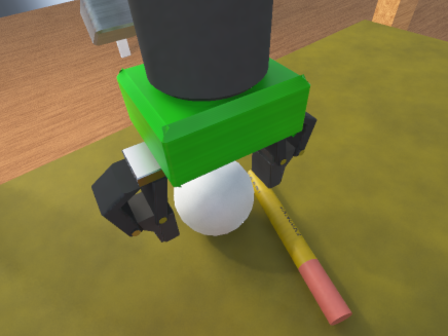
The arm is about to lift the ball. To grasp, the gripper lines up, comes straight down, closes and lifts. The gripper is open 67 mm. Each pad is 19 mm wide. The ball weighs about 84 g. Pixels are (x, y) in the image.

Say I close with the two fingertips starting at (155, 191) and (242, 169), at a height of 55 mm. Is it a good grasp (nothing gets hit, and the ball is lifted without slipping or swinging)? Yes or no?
No
